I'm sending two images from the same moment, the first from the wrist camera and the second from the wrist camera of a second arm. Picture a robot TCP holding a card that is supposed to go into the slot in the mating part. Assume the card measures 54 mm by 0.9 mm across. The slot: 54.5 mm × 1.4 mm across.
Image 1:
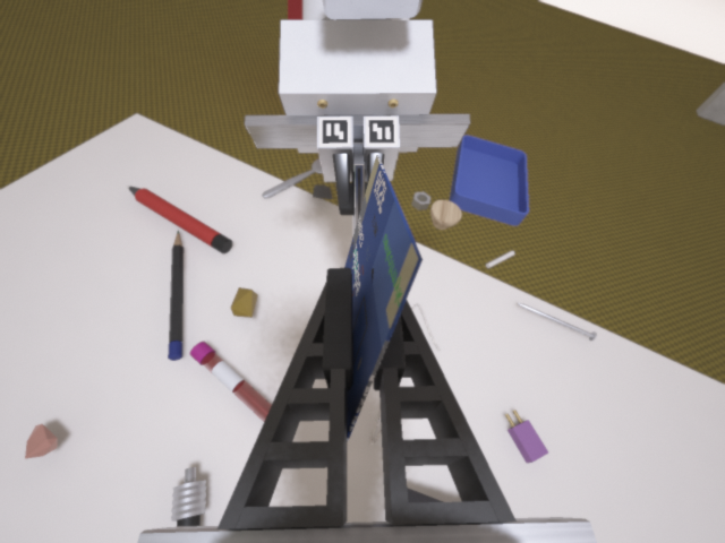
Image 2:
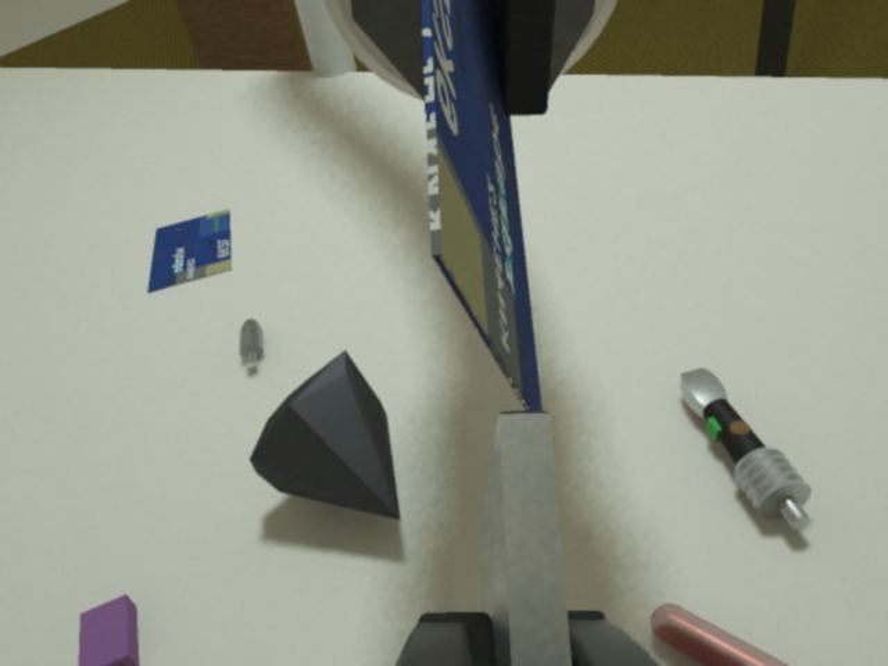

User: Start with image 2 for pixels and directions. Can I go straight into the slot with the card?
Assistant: No. Turn the card 16° anticlockwise, as seen from its back end. Shift the card 0.9 mm to the left and 9.3 mm away from the viewer. Then slide it straight in.

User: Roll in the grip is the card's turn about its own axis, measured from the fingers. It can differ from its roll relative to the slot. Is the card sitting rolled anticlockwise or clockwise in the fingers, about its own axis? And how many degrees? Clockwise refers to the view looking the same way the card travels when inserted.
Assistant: Clockwise, 16°

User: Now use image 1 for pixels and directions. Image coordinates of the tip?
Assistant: (359, 217)

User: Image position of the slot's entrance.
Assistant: (359, 225)

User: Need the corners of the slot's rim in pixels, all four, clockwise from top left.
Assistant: (357, 169), (360, 169), (361, 272), (358, 272)

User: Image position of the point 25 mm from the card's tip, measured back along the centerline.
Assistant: (362, 242)

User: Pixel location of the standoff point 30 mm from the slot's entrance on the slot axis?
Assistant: (360, 256)

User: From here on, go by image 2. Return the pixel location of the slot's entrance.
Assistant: (503, 493)

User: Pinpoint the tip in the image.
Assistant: (504, 370)

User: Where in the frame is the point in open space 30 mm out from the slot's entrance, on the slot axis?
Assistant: (492, 279)

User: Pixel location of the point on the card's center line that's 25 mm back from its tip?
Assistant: (489, 195)

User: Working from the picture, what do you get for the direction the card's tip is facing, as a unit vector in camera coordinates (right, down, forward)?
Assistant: [0.04, 0.90, -0.43]

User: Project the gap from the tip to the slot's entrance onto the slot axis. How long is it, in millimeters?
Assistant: 12.1 mm

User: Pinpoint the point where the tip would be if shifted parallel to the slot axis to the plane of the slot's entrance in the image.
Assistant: (510, 472)

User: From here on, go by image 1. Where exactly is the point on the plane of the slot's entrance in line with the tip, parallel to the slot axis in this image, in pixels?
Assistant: (359, 206)
